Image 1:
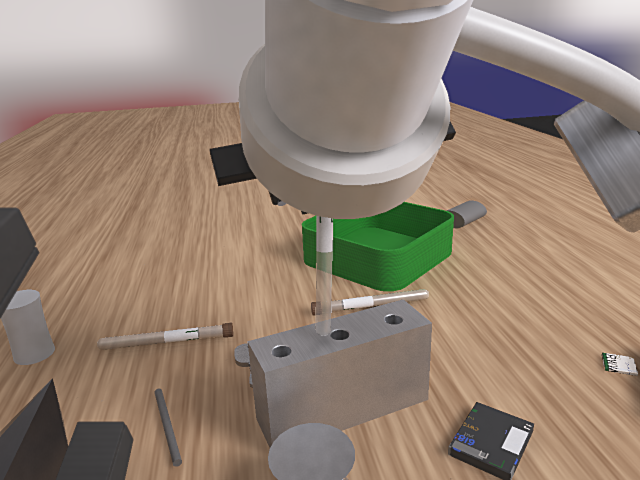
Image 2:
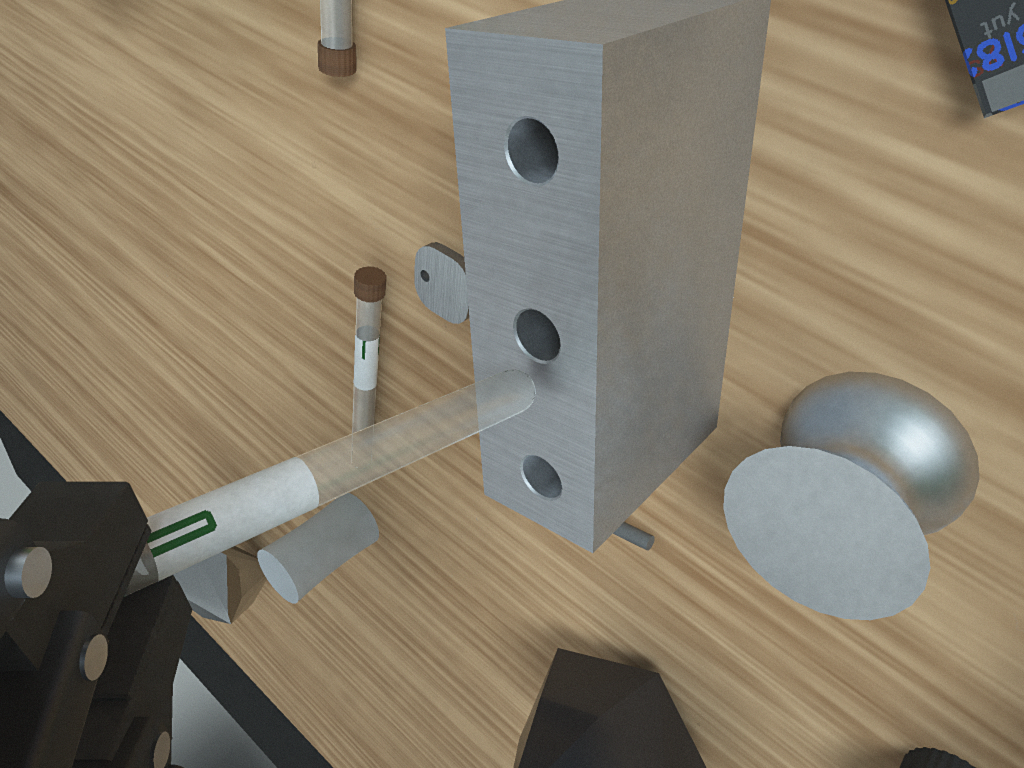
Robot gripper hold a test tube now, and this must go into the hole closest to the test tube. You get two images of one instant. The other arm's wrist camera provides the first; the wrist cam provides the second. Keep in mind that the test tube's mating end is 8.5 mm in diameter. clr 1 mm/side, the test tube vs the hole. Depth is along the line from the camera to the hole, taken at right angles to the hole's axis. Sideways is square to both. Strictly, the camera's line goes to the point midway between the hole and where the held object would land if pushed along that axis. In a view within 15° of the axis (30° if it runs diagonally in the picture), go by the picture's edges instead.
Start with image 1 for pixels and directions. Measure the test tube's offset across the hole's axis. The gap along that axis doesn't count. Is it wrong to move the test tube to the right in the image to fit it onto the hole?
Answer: No
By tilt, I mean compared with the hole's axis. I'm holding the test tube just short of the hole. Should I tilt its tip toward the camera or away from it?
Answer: Away from the camera.
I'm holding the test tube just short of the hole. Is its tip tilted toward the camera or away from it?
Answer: Toward the camera.
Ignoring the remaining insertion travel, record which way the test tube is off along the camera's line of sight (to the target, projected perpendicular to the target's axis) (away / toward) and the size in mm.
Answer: Toward, 3.4 mm
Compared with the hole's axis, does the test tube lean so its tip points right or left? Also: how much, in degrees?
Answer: 3° left
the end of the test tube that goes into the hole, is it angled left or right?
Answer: left
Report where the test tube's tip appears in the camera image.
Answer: (323, 335)
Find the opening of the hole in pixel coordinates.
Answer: (339, 334)
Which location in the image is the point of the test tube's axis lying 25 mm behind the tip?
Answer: (323, 292)
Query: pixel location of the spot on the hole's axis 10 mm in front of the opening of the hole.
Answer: (339, 318)
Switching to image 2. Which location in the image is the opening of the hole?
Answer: (536, 336)
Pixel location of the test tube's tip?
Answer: (528, 384)
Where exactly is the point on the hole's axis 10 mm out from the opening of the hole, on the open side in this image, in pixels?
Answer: (501, 359)
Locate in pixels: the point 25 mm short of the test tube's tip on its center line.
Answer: (425, 429)
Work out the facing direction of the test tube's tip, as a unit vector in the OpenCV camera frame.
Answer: [0.73, -0.31, 0.61]
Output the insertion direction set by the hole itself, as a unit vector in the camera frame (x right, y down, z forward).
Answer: [0.64, -0.45, 0.62]
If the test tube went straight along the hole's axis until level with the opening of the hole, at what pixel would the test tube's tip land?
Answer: (535, 379)
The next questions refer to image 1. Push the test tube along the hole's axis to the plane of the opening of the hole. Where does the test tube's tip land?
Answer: (323, 338)
